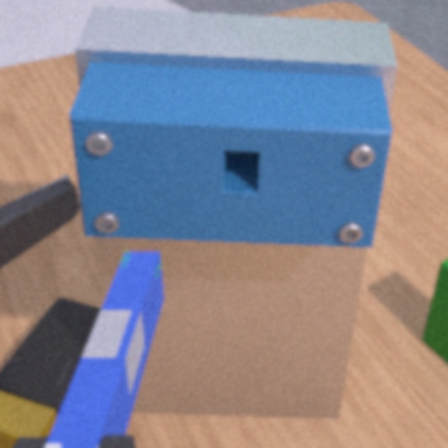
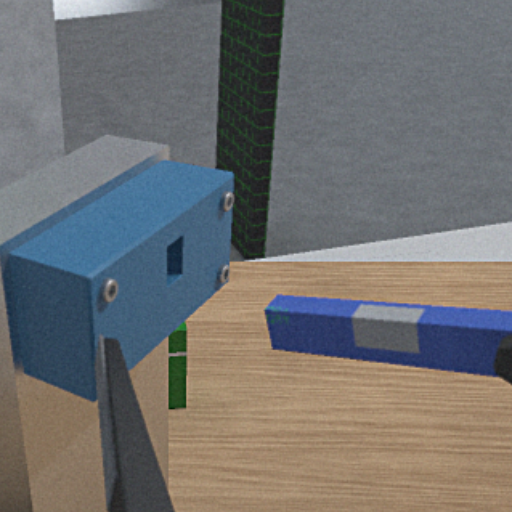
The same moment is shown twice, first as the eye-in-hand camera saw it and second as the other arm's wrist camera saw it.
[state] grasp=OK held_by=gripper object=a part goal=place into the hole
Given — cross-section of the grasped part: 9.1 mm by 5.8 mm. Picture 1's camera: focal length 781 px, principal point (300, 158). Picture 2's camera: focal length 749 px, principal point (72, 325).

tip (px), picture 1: (144, 275)
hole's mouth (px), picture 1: (241, 172)
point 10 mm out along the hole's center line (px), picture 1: (238, 204)
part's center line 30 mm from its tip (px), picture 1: (103, 396)
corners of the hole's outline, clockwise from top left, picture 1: (224, 151), (259, 152), (257, 193), (223, 191)
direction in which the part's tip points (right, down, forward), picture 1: [0.00, -0.39, 0.92]
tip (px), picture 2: (274, 322)
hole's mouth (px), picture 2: (175, 261)
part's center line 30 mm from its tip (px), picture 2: (437, 337)
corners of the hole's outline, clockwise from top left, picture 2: (167, 247), (183, 235), (182, 274), (167, 287)
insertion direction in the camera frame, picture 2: [-0.80, -0.28, 0.54]
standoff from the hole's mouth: 31.2 mm
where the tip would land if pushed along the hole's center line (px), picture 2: (140, 282)
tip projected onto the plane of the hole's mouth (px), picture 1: (167, 163)

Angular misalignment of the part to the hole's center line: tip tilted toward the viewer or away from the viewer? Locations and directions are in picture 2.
away

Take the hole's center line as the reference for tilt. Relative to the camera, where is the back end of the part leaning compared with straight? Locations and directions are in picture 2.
Toward the camera

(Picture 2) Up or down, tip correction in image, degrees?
Up 10°

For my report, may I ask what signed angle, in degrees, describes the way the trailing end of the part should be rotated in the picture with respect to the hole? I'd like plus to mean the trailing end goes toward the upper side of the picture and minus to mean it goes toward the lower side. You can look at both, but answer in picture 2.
-10°

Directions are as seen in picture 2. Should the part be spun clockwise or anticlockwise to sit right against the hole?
clockwise

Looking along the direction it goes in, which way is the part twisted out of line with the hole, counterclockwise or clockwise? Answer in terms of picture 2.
It's twisted 4° counterclockwise out of line.

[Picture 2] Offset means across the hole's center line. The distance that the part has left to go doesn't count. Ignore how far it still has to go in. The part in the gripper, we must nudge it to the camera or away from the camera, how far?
Away from the camera, 13.3 mm.

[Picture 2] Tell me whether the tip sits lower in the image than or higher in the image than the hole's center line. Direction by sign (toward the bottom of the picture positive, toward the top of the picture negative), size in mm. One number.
6.6

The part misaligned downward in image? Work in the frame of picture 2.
Yes

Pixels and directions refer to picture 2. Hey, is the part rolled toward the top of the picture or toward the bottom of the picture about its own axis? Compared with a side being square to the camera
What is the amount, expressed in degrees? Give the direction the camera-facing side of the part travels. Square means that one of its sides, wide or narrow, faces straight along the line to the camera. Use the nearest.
down, 34°

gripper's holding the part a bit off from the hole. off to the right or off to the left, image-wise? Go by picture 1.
to the left
